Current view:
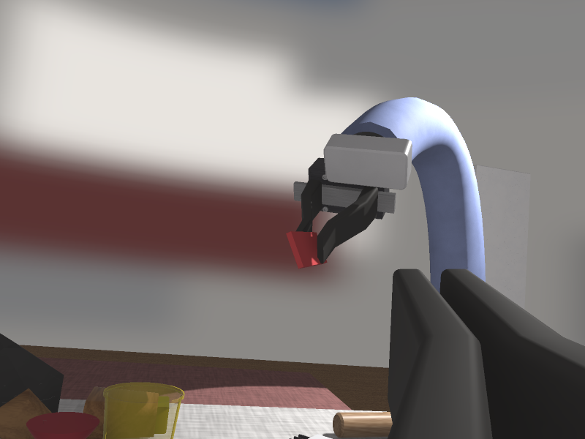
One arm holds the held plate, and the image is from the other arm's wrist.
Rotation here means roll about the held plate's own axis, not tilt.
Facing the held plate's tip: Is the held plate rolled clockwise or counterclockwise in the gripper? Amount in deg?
29.2 degrees counterclockwise
